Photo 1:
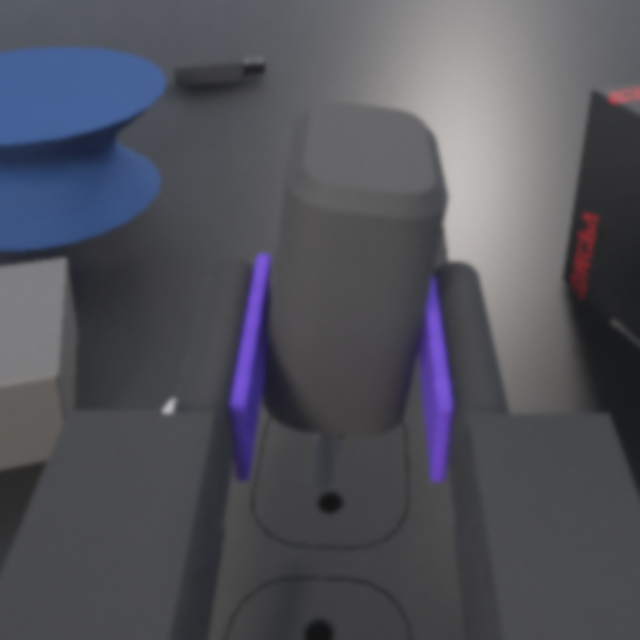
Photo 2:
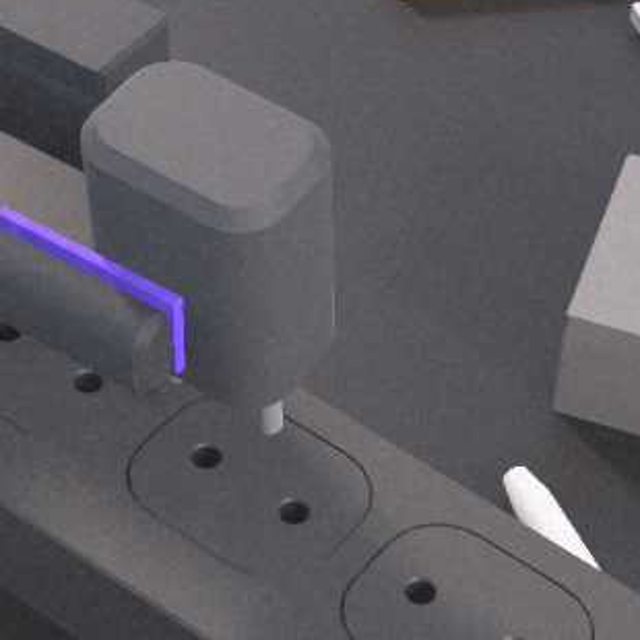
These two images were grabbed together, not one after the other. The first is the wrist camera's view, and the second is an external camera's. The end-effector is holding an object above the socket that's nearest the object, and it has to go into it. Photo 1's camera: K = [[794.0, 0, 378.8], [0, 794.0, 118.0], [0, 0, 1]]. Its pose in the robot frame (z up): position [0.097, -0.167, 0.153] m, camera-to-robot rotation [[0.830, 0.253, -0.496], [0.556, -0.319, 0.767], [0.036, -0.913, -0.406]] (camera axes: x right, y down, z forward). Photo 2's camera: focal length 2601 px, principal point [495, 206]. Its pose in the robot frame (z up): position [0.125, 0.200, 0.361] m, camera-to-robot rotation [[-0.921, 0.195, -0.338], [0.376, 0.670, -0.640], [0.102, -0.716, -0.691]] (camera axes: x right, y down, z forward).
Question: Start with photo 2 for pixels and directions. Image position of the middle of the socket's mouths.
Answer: [249, 483]

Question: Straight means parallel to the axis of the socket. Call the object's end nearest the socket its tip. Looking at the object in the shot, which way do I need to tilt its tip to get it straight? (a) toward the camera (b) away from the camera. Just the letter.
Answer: a

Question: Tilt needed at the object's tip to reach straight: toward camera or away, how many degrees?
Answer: Toward, 5°

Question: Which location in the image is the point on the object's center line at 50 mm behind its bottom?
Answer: [209, 203]

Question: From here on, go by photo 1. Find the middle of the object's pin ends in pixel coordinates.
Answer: [323, 441]

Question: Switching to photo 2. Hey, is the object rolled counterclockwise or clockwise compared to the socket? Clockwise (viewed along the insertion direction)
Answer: counterclockwise

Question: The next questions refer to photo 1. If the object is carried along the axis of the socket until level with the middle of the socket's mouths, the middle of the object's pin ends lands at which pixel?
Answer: [322, 493]

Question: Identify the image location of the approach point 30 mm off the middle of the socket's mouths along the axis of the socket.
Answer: [335, 352]

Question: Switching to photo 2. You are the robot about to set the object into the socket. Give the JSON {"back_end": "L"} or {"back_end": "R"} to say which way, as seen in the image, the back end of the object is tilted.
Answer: {"back_end": "L"}

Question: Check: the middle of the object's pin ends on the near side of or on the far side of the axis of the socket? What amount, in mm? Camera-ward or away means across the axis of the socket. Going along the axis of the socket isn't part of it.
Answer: far side, 5.9 mm

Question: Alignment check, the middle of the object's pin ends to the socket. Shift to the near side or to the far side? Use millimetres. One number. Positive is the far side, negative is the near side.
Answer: -5.9

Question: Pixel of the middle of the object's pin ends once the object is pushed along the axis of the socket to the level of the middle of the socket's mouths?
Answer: [221, 455]

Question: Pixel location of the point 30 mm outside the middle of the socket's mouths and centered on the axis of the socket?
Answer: [256, 364]

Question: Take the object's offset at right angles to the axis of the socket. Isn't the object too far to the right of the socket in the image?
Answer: No

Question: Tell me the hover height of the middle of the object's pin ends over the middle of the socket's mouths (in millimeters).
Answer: 14.4 mm

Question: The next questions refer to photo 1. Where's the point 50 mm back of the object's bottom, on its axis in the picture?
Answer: [356, 225]

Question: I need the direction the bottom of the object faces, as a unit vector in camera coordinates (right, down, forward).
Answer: [-0.14, 0.90, 0.41]

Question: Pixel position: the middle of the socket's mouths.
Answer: [333, 464]

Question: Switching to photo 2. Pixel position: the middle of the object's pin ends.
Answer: [223, 399]

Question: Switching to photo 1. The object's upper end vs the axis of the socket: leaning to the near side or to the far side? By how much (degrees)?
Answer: near side, 1°
